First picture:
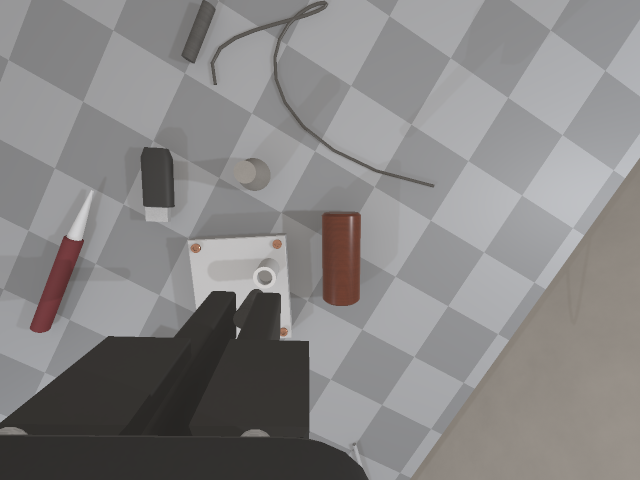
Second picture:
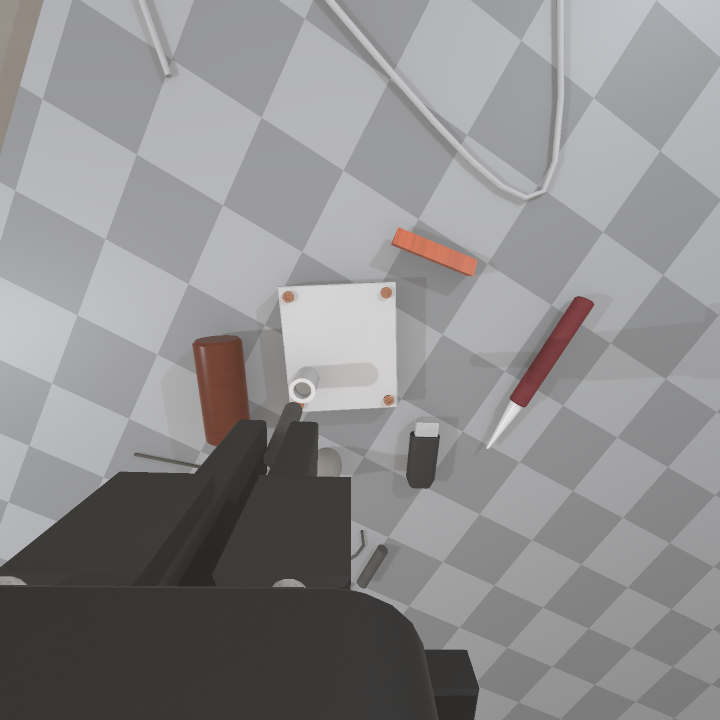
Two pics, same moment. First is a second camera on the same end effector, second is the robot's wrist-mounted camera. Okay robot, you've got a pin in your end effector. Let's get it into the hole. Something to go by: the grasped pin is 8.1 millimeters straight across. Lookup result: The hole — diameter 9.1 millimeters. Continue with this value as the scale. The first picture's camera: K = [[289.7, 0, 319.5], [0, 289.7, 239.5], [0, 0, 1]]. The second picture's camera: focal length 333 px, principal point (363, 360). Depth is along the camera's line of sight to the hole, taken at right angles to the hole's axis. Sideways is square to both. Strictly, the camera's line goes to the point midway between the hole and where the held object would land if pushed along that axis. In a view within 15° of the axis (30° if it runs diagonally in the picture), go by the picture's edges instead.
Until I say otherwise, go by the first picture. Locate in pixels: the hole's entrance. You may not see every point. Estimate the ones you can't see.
(264, 277)
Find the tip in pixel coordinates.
(256, 296)
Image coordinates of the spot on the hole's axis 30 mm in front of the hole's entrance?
(255, 295)
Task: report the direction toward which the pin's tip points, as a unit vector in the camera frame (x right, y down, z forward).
[-0.07, -0.07, 1.00]
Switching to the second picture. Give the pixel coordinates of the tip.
(293, 410)
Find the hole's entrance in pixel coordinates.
(302, 390)
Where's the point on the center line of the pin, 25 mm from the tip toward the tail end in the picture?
(280, 444)
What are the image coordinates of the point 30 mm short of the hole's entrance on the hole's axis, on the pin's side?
(292, 415)
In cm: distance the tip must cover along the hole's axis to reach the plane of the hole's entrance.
2.78 cm
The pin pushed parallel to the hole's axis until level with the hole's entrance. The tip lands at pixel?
(302, 388)
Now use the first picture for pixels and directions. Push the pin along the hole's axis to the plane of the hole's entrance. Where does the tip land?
(264, 279)
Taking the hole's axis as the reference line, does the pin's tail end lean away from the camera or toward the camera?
Toward
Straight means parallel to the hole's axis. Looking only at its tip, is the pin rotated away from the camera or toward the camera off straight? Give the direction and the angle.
Away from the camera, 6°
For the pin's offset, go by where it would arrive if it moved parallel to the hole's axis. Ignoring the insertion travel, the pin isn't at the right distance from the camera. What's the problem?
It's too far from the camera.
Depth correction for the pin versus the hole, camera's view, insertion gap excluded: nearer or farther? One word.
nearer
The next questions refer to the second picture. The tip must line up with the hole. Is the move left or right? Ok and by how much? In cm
Right, 0.05 cm
